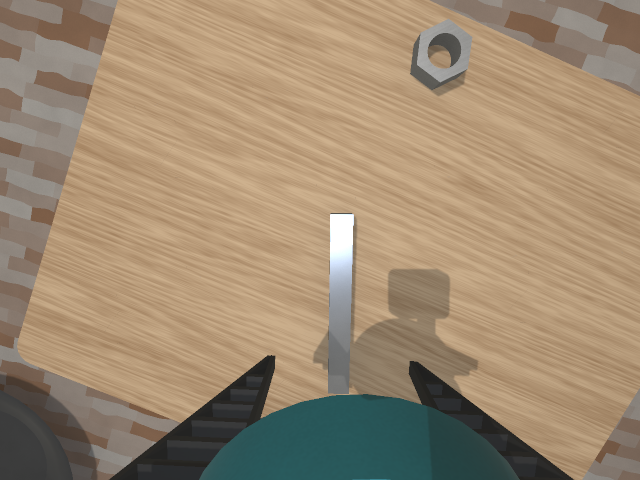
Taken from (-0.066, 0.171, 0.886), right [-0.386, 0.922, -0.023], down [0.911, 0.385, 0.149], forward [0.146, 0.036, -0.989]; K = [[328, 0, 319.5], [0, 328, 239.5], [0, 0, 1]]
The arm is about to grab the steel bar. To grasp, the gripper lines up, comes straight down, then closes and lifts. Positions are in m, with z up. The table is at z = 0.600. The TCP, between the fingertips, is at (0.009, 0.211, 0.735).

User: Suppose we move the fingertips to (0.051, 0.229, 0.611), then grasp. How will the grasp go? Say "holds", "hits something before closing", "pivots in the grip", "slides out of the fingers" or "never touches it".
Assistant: holds

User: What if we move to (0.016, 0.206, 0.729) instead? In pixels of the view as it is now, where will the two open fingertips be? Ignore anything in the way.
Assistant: (263, 364) and (392, 369)

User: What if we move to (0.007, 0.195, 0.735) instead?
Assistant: (245, 346) and (380, 351)
